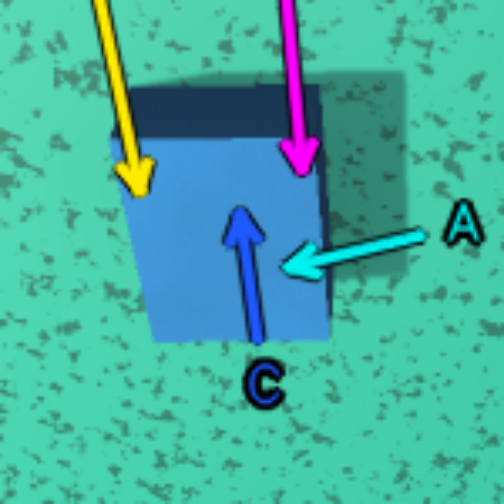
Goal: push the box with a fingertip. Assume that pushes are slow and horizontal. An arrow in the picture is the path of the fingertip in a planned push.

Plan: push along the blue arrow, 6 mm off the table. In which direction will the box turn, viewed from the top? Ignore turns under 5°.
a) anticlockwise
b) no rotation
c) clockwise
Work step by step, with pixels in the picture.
The push goes from [257, 339] to [240, 214].
In the picture, it goes mostly up.
The center of mass is at [233, 218]. Projected to the push's height, it's at [237, 201].
The push's line passes through the center of mass.
Pushing up, through the center of mass, slides it with almost no turn.
Answer: b
